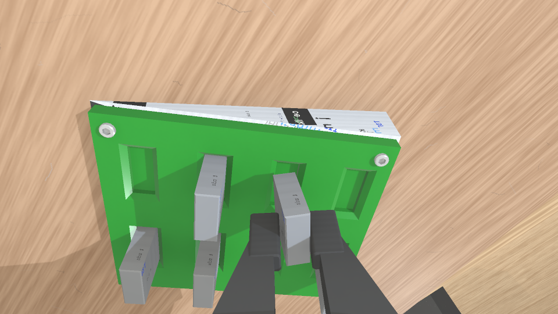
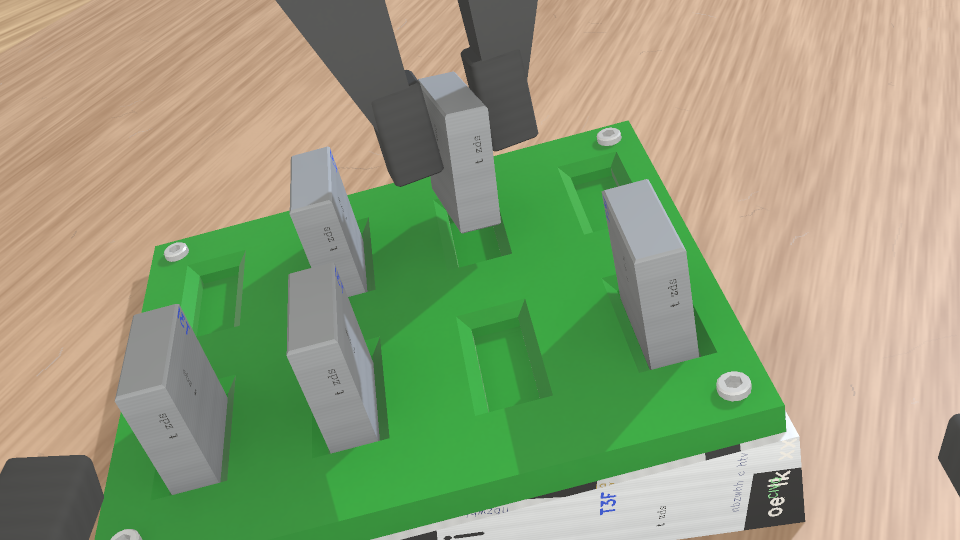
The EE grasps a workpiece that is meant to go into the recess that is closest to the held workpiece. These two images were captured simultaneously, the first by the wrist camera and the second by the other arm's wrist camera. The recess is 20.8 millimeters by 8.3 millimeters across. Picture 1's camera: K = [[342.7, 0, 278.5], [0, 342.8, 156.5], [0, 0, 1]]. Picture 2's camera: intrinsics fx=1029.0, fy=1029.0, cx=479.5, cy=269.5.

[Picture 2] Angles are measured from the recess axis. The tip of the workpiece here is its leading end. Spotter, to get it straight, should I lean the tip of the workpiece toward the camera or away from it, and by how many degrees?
Away from the camera, 5°

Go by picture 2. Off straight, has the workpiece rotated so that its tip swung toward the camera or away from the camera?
Toward the camera

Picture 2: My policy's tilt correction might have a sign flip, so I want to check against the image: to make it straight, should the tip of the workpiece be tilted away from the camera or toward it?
The tip should be tilted away from the camera.

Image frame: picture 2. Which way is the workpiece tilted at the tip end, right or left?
Left

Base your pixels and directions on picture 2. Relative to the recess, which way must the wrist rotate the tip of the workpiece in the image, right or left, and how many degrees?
Right, 7 degrees

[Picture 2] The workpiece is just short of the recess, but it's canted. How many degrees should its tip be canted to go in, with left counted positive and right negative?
-7°

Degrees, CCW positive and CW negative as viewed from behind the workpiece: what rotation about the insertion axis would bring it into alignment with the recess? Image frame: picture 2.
-10°

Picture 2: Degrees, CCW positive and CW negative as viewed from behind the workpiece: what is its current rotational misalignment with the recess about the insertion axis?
10°
